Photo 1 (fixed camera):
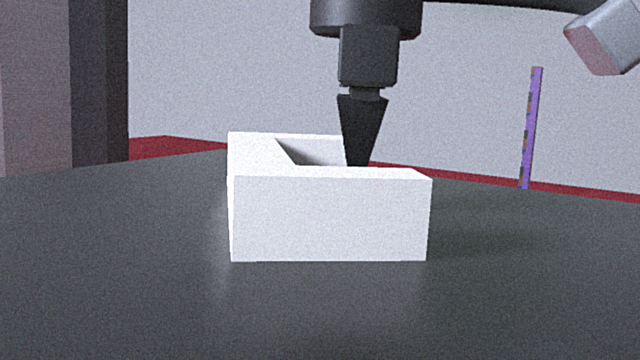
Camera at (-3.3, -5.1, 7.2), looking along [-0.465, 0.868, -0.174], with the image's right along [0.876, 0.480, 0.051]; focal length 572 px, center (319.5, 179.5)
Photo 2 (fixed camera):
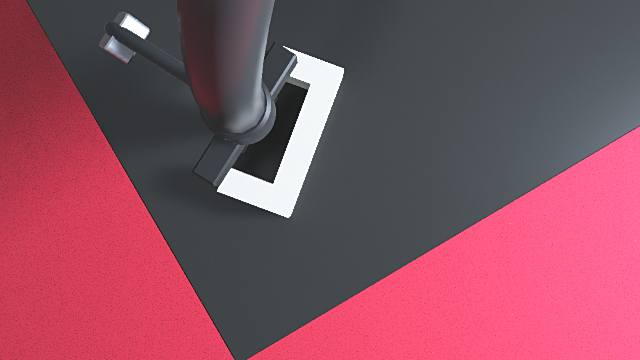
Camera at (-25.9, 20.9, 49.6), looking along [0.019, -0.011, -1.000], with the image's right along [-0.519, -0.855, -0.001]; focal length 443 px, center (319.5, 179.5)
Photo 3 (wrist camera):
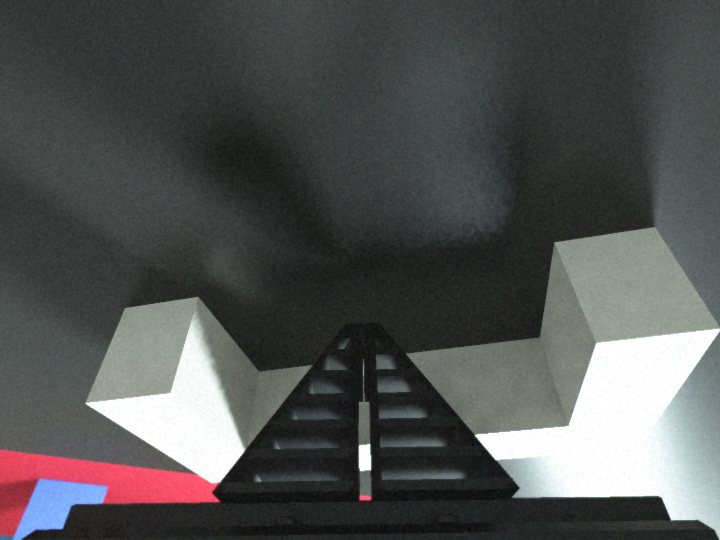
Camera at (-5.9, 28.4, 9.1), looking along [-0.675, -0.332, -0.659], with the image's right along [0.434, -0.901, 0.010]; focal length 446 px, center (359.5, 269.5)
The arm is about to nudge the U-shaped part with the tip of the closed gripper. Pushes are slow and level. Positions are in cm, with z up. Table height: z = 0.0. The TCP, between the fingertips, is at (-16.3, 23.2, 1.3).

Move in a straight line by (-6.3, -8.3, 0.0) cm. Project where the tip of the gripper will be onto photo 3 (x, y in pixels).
(463, 438)

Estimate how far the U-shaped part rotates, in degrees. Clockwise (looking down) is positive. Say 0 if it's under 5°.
12

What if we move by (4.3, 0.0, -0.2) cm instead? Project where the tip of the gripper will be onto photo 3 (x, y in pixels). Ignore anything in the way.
(438, 233)

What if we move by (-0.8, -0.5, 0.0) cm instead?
(366, 343)
